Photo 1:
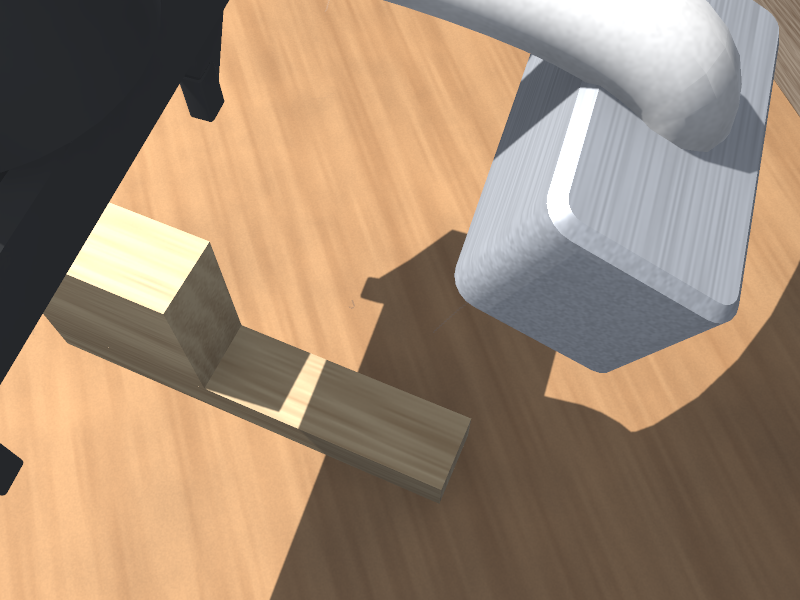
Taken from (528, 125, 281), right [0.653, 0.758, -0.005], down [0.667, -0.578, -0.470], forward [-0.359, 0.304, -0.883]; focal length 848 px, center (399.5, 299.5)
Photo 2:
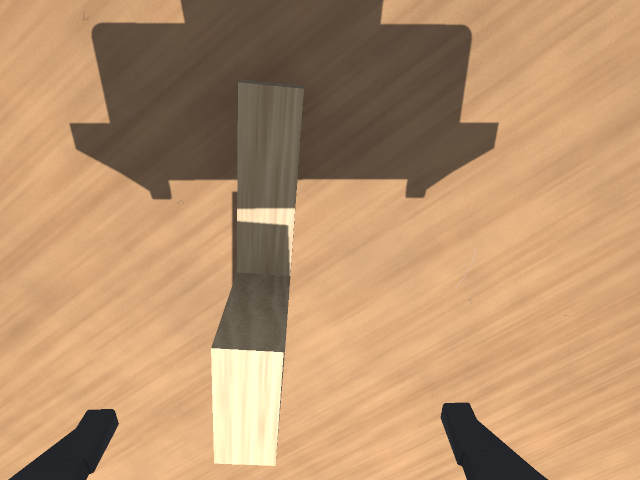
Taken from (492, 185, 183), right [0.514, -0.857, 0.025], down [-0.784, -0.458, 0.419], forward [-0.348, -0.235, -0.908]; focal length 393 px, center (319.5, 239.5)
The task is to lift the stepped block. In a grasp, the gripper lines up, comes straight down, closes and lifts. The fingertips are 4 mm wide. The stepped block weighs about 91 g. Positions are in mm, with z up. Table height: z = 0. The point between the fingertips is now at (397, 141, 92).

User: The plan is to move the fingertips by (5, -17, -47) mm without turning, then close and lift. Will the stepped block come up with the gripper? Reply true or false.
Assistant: true

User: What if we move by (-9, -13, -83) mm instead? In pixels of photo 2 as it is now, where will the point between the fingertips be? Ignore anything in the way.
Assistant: (304, 305)

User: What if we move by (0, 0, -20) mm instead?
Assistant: (284, 369)
